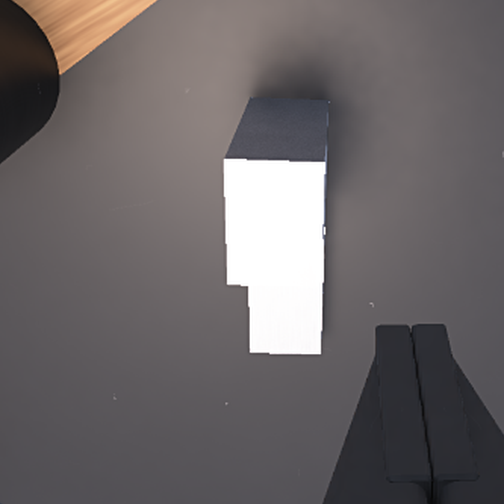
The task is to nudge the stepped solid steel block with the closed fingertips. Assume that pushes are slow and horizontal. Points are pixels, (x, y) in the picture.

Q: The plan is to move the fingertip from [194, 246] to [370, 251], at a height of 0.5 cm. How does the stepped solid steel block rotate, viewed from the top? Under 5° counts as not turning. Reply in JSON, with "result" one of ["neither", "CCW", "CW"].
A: {"result": "CCW"}
